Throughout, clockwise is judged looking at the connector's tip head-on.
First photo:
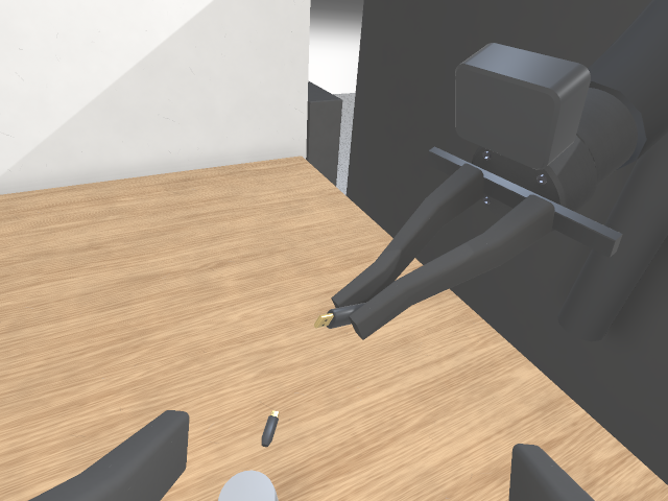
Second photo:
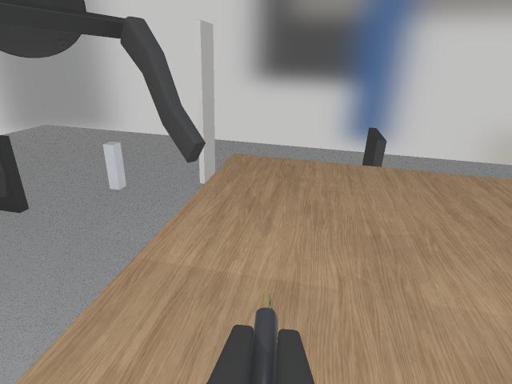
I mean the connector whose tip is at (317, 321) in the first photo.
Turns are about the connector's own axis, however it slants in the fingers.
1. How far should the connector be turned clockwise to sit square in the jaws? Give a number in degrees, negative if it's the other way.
-15
